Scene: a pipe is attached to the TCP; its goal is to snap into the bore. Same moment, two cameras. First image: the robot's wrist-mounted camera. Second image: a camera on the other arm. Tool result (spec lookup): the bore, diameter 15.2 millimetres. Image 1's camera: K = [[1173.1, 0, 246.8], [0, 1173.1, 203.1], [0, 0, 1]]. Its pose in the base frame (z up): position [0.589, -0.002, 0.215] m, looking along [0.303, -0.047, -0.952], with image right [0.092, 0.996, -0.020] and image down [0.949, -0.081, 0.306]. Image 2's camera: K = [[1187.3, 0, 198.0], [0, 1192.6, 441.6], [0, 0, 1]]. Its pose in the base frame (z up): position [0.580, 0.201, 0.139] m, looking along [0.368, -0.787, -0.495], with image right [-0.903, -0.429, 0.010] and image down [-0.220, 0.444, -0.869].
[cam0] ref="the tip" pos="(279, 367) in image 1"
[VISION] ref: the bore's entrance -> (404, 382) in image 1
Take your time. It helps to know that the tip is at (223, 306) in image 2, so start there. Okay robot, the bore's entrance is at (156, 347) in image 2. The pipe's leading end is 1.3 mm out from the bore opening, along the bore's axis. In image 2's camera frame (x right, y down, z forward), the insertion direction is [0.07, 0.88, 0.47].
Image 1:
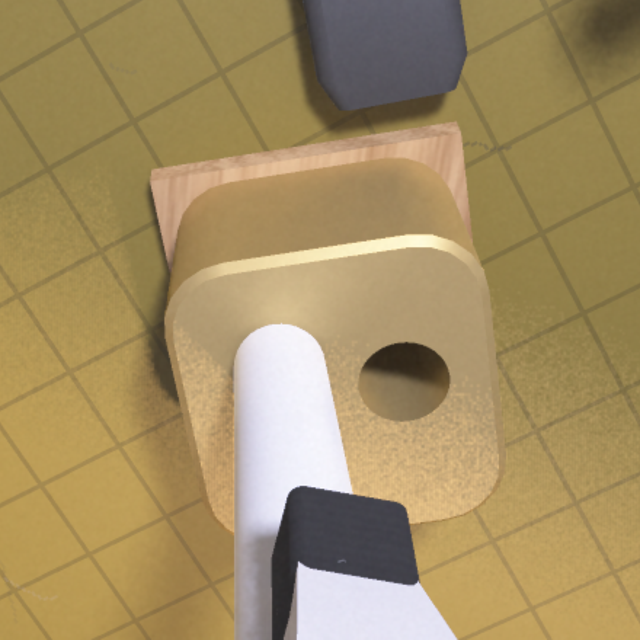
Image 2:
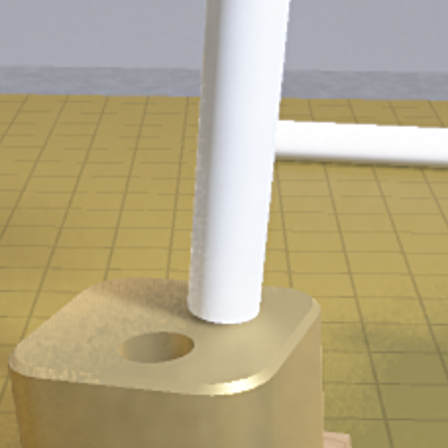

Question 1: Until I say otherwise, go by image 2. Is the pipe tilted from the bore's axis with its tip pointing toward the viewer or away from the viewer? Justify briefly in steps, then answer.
If it were straight, the pipe would be seen about 69° from end-on
It's seen about 63° from end-on
Its tail end leans 69 - 63 = 6° toward the viewer, so its tip points away from the viewer
So: away

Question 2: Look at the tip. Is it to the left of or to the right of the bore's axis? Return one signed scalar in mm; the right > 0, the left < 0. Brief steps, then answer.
Tip at (223, 306), bore at (156, 347)
Gap along the axis ≈ 1.3 mm
Pushed straight in, it lands at (223, 312)
Its miss has a component of 69.8 px to the right
Scale that way ≈ 4.93 px/mm
Offset = 69.8 / 4.93 = 14.2 mm
So: +14.2

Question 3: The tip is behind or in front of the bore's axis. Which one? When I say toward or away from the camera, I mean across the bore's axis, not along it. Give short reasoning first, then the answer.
Image 2: tip at (223, 306), bore at (156, 347)
Image 1: tip at (279, 367), bore at (404, 382)
Let g be the gap along the axis, d the offset away from image 2's camera, and s the offset to the right in image 2
s ≈ 14.2 mm
In image 2 it looks 7.1 mm out along the axis: 0.92 g + 0.39 d - 0.01 s = 7.1
In image 1 it looks -19.2 mm across the axis (right is positive): -0.95 d - 0.33 s = -19.2
Solving: g = 1.4 mm, d = 15.3 mm
So: behind

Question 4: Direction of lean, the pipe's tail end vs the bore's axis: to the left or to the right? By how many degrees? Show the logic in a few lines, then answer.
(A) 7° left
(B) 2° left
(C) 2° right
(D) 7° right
Tip at (223, 306)
50 mm back along its center line: (242, 63)
If it were straight, that would be at (207, 57)
The difference has a component of 33.2 px to the right
At about 5.36 px/mm, that's 33.2 / 5.36 = 6.2 mm
Its tail end leans asin(6.2 / 50) = 7° that way, so its tip points to the left
So: D
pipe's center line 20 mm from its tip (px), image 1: (284, 417)
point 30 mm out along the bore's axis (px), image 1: (429, 493)
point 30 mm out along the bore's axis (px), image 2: (142, 197)
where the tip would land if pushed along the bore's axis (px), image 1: (279, 363)
